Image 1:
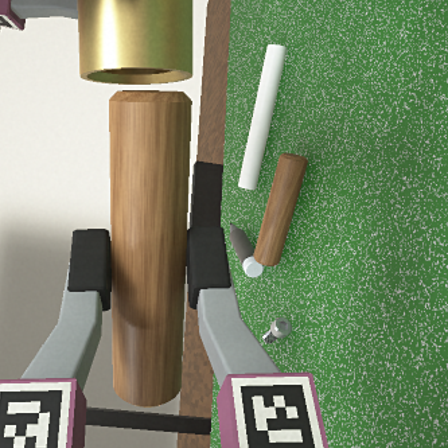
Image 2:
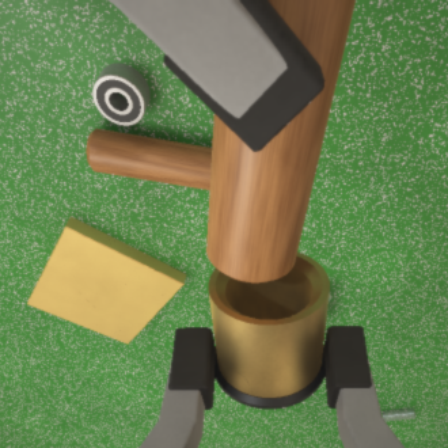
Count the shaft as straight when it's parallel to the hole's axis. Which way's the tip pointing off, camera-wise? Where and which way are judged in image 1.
Toward the camera.
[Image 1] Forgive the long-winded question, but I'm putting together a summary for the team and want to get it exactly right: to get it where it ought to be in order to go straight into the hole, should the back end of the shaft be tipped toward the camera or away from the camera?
Toward
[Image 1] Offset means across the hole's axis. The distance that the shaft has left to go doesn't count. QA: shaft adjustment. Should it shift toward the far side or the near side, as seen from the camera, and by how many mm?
Far side, 4.1 mm
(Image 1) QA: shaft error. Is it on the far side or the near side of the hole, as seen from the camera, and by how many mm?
Near side, 4.1 mm
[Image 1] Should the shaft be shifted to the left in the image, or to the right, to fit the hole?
It should be shifted to the left.
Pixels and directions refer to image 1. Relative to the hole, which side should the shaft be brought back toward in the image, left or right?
Left
